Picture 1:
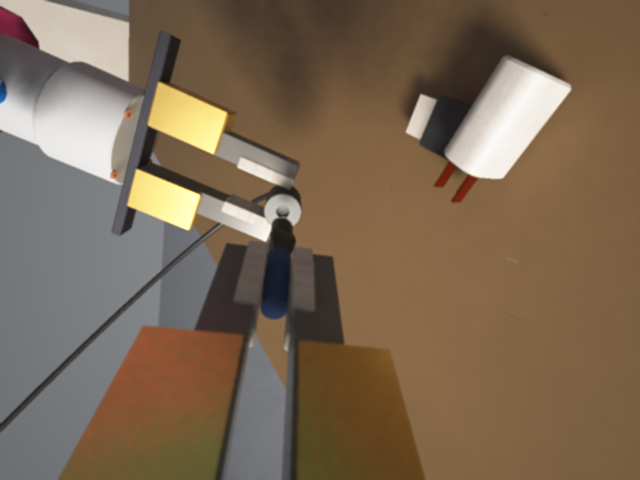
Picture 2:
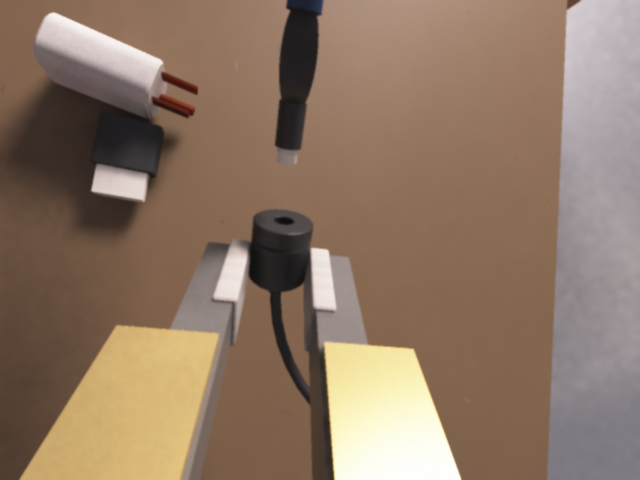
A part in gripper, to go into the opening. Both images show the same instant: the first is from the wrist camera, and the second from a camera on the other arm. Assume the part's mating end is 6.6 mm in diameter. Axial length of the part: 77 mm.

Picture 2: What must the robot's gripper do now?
Shift the part 1.6 mm right. Then guide it straight in.
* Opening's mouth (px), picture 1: (282, 212)
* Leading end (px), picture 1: (282, 222)
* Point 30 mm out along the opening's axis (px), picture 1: (280, 231)
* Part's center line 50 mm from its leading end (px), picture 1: (278, 268)
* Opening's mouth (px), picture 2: (283, 220)
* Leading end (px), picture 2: (286, 162)
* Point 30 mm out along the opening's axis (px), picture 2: (294, 133)
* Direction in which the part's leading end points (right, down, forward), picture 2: [-0.16, 0.89, 0.43]
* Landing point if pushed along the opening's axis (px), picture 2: (279, 219)
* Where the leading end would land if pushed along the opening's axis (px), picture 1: (284, 209)
